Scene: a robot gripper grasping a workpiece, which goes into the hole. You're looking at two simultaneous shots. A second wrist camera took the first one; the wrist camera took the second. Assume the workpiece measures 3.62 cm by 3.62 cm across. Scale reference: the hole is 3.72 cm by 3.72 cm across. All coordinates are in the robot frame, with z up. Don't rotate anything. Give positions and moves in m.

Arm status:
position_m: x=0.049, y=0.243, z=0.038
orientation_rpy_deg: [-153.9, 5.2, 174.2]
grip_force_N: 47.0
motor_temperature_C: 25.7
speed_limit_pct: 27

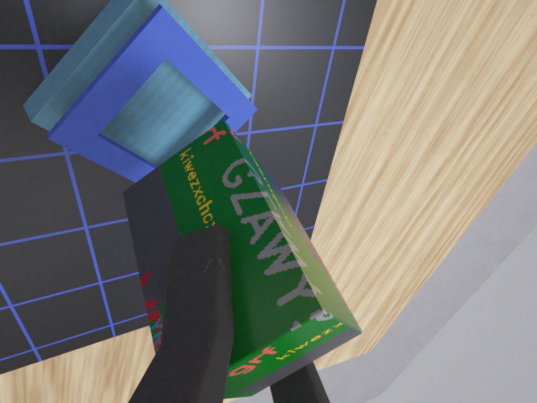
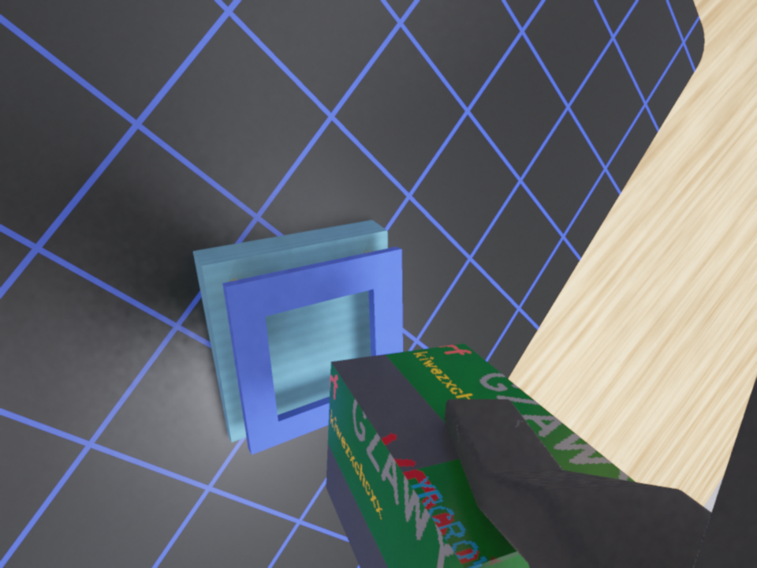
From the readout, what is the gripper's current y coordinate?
0.243 m
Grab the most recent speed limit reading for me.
27%
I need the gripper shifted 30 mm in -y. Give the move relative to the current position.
x=0.000, y=-0.030, z=0.000
